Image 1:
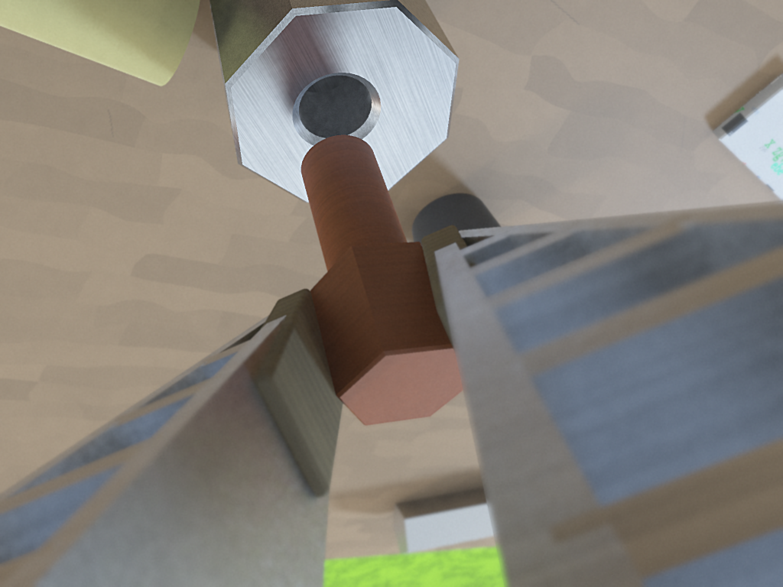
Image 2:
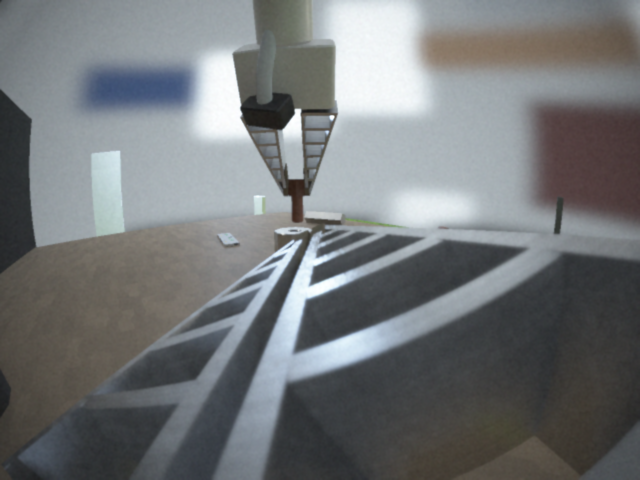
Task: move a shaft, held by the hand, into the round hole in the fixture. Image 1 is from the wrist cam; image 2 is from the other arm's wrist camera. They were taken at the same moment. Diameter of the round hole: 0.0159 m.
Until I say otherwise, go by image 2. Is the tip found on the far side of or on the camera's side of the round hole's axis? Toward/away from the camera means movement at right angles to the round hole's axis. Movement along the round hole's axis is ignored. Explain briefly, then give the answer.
Image 2: tip at [297, 222], round hole at [294, 230]
Image 1: tip at [336, 160], round hole at [337, 112]
Let g be the gap along the axis, d the offset away from image 2's camera, and s the offset to the right in image 2
s ≈ 4.0 mm
In image 2 it looks 11.0 mm out along the axis: 0.98 g + 0.18 d = 11.0
In image 1 it looks 9.1 mm out along the axis: 0.6 g + 0.78 d + 0.18 s = 9.1
Solving: g = 10.8 mm, d = 2.5 mm
Answer: far side
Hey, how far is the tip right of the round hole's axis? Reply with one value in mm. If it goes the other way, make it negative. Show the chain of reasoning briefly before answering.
Tip at [297, 222], round hole at [294, 230]
Gap along the axis ≈ 10.7 mm
Pushed straight in, it lands at [297, 230]
Its miss has a component of 3.0 px right
Scale that way ≈ 0.76 px/mm
Offset = 3.0 / 0.76 = 3.9 mm
Answer: 3.9
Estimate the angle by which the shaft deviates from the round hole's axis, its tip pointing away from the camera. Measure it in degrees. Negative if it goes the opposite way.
0
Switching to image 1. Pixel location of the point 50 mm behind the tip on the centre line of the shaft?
[398, 354]
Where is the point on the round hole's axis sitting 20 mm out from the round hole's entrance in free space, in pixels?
[358, 173]
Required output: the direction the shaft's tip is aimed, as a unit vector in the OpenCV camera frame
[-0.25, -0.75, 0.61]
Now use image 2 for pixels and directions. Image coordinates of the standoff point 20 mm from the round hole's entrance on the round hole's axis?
[294, 215]
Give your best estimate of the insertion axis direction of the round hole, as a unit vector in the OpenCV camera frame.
[0.00, 0.98, 0.21]
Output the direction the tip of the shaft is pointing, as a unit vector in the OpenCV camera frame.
[0.00, 0.98, 0.21]
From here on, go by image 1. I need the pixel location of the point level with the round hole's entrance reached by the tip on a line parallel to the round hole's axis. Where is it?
[326, 129]
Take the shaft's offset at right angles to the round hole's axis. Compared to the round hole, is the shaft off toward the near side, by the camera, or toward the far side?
Toward the far side, 3.3 mm.
